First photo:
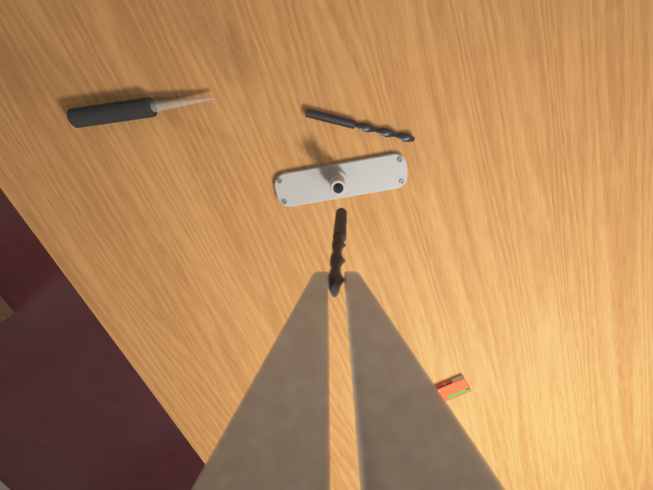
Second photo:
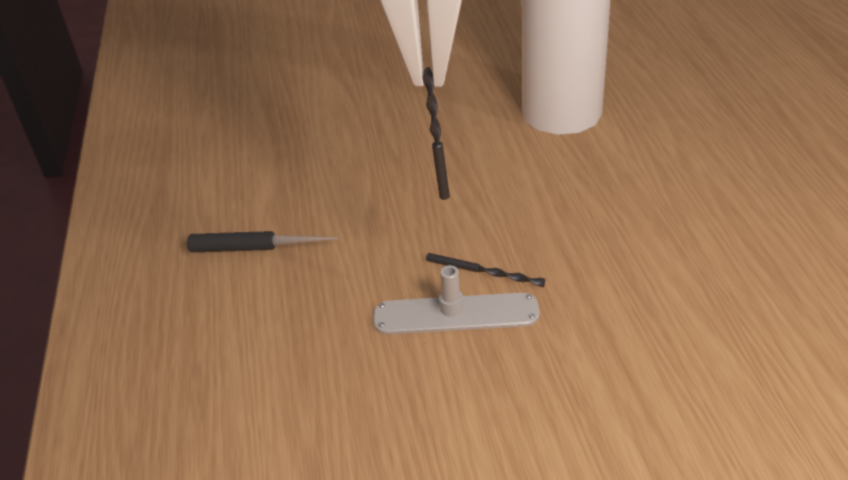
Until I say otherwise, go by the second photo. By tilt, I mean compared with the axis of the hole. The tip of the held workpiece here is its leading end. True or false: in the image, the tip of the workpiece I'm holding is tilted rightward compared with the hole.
True
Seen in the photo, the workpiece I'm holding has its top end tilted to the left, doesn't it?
Yes
